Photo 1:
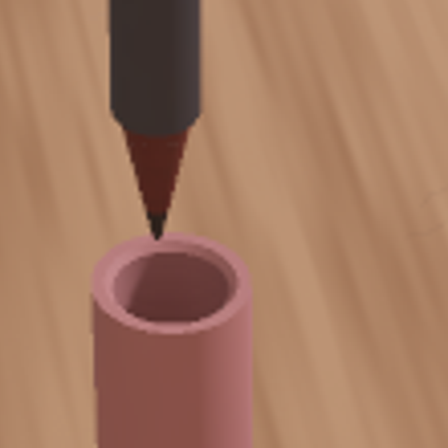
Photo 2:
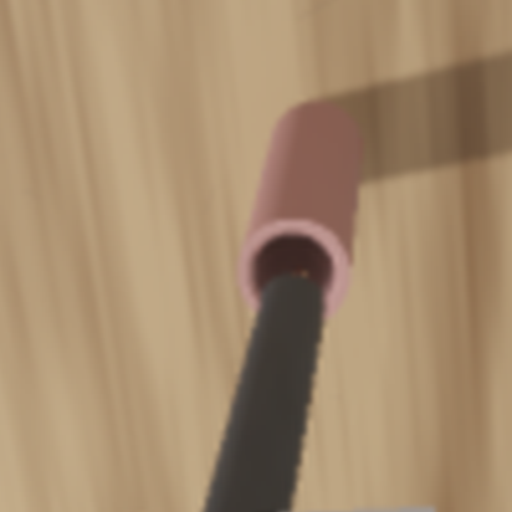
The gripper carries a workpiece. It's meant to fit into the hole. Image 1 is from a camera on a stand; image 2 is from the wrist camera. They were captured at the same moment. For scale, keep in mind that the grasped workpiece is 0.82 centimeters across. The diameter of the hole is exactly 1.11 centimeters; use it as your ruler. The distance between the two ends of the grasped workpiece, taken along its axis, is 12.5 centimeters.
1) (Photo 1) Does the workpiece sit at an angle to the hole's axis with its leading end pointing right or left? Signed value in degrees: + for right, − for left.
-1
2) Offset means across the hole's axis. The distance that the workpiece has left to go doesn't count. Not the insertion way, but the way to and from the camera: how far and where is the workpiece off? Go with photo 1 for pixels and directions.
3.4 mm too close to the camera
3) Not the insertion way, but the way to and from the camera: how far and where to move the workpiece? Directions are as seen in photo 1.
3.4 mm farther from the camera
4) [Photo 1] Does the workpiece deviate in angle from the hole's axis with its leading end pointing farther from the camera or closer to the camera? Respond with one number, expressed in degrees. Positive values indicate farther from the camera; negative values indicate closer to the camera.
2
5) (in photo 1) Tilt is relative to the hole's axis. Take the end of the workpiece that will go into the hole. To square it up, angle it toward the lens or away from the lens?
Toward the lens
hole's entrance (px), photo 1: (170, 282)
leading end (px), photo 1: (157, 237)
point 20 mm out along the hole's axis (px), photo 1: (166, 113)
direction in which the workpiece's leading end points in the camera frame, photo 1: [0.09, 0.84, 0.54]
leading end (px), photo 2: (300, 270)
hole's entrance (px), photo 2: (294, 274)
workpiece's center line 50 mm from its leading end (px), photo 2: (271, 406)
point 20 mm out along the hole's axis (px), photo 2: (284, 327)
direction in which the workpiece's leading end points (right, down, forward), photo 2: [0.04, -0.47, 0.88]
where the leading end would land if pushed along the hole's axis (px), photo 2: (304, 250)
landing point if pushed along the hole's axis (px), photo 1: (158, 305)
